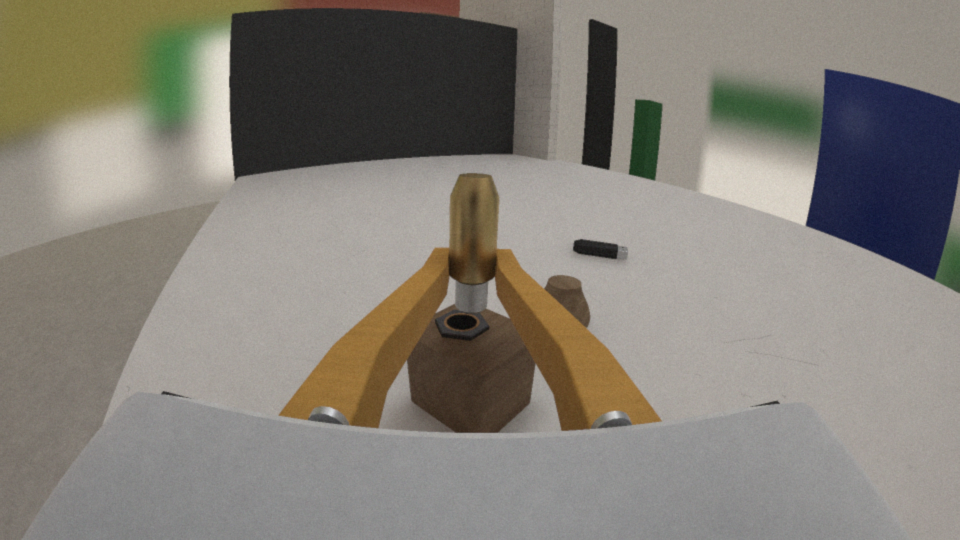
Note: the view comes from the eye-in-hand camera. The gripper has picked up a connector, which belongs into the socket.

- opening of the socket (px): (461, 321)
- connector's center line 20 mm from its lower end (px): (472, 257)
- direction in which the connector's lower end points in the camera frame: [-0.04, 0.92, 0.38]
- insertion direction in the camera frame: [-0.03, 0.92, 0.38]
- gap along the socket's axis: 9.3 mm

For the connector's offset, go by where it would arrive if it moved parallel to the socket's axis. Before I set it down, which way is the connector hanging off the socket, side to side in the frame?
Right

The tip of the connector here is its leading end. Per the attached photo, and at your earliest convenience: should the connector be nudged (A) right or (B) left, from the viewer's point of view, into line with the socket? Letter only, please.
B

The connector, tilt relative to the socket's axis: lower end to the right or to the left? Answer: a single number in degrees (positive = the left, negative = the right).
0.7

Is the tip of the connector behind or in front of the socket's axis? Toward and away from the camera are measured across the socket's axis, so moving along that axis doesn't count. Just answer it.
in front

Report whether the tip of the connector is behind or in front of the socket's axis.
in front

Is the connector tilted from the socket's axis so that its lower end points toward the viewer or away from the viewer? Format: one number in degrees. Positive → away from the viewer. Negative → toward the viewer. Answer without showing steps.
0.0
